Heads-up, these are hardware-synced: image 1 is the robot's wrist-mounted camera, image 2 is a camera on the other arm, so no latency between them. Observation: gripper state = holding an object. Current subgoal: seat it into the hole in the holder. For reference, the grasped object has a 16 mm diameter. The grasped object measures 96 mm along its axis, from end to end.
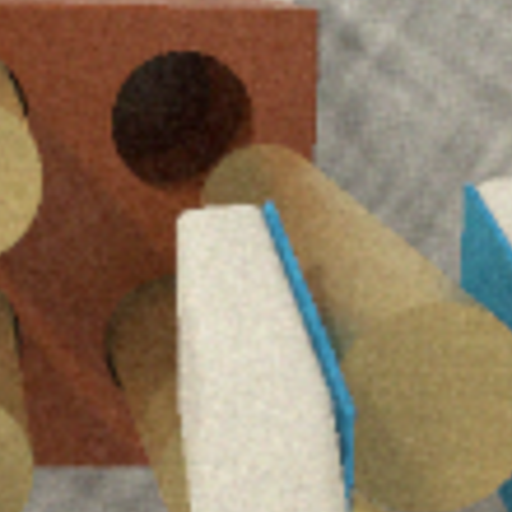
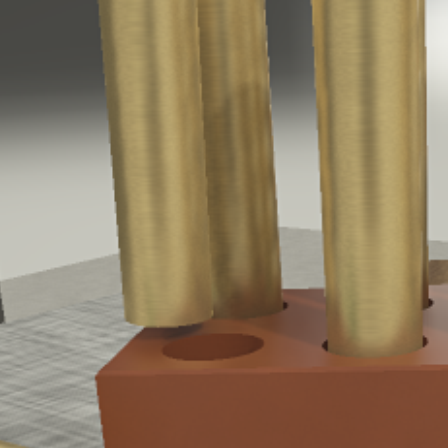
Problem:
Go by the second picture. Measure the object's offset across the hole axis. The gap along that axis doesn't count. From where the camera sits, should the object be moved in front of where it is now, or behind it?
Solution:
in front
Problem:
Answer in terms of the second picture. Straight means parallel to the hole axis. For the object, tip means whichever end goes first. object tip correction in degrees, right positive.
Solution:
2.0
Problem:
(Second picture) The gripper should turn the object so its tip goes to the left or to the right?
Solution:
So the tip goes to the right.
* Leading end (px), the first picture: (263, 208)
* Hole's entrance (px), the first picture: (182, 122)
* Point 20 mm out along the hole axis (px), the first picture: (204, 140)
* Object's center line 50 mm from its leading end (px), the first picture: (330, 287)
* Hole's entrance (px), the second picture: (212, 346)
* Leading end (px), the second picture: (168, 316)
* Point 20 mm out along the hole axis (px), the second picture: (202, 228)
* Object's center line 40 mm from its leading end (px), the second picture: (153, 79)
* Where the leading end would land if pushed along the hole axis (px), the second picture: (170, 332)
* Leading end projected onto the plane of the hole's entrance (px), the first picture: (259, 205)
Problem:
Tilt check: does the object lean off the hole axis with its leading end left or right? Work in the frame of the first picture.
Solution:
Right
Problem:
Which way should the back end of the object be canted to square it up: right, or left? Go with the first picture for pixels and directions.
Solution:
It should be canted right.
